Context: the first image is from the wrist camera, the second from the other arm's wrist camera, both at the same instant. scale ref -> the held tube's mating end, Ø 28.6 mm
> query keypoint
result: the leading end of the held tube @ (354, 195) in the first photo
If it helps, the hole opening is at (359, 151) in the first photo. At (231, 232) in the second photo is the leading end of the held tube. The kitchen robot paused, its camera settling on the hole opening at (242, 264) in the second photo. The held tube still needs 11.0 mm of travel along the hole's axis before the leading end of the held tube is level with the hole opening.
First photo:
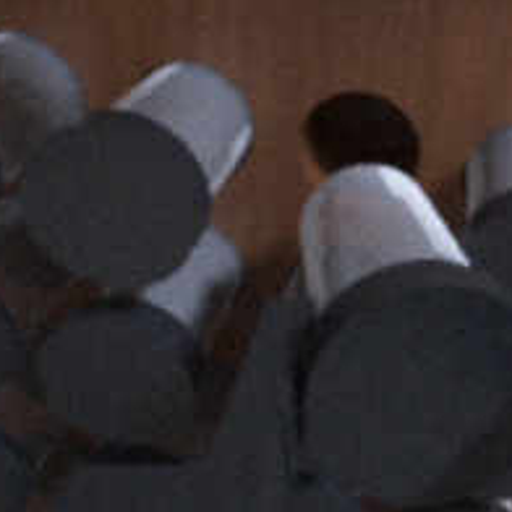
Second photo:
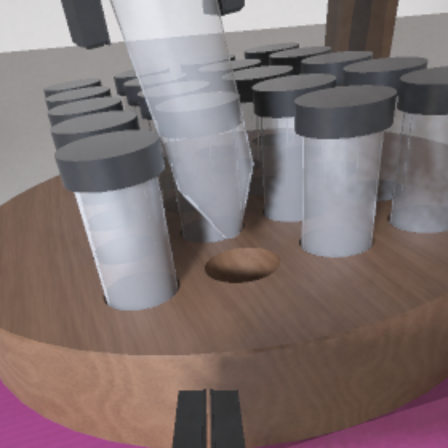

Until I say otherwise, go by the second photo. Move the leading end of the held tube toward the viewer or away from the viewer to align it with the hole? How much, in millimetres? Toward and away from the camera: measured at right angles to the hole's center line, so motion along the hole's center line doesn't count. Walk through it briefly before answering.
The second photo: tip at (231, 232), hole at (242, 264)
The first photo: tip at (354, 195), hole at (359, 151)
Let g be the gap along the axis, d the offset away from the second photo's camera, and s the offset to the right in the second photo
s ≈ -3.0 mm
In the second photo it looks 12.7 mm out along the axis: 0.9 g + 0.44 d = 12.7
In the first photo it looks 10.4 mm out along the axis: 0.37 g + 0.92 d - 0.11 s = 10.4
Solving: g = 10.9 mm, d = 6.6 mm
Answer: toward, 6.6 mm

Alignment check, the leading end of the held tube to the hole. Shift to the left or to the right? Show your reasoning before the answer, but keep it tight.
Tip at (231, 232), hole at (242, 264)
Gap along the axis ≈ 11.0 mm
Pushed straight in, it lands at (234, 258)
Its miss has a component of 7.4 px to the left
Scale that way ≈ 2.43 px/mm
Offset = 7.4 / 2.43 = 3.0 mm
Answer: right

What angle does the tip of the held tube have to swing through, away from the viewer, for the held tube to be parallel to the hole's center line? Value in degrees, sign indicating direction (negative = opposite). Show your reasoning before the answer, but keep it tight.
If it were straight, the held tube would be seen about 67° from end-on
It's seen about 56° from end-on
Its rear end leans 67 - 56 = 11° toward the viewer, so its tip points away from the viewer
Answer: -11

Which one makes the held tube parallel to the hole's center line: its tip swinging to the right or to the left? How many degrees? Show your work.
Tip at (231, 232)
50 mm back along its center line: (194, 104)
If it were straight, that would be at (218, 89)
The difference has a component of 24.6 px to the left
At about 3.04 px/mm, that's 24.6 / 3.04 = 8.1 mm
Its rear end leans asin(8.1 / 50) = 9° that way, so its tip points to the right
Answer: left, 9°
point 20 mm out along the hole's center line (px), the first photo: (349, 182)
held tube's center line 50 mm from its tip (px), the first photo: (384, 273)
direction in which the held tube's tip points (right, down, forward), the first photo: [-0.19, -0.40, 0.90]
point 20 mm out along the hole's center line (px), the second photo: (238, 216)
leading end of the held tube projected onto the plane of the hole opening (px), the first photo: (359, 178)

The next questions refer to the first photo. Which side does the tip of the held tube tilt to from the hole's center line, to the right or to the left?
left
